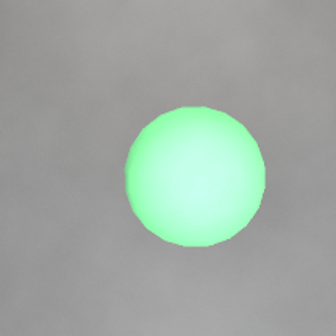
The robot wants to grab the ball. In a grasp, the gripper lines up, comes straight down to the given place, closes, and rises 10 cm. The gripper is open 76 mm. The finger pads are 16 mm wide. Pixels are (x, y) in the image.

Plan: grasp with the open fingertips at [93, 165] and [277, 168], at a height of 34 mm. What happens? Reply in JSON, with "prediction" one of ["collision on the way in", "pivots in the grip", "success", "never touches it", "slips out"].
{"prediction": "success"}
